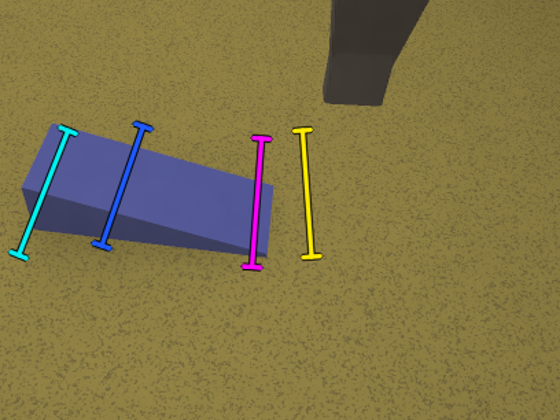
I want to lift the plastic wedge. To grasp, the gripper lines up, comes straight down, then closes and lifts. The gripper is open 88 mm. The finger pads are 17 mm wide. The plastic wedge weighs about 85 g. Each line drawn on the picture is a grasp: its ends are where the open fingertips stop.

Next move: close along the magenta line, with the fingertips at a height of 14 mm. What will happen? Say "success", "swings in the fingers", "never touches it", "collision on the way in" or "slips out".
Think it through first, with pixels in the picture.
Open fingertips: (251, 266) and (261, 138)
Way in: clear.
Between the pads: nothing. They close 7 mm short of it.
Answer: never touches it
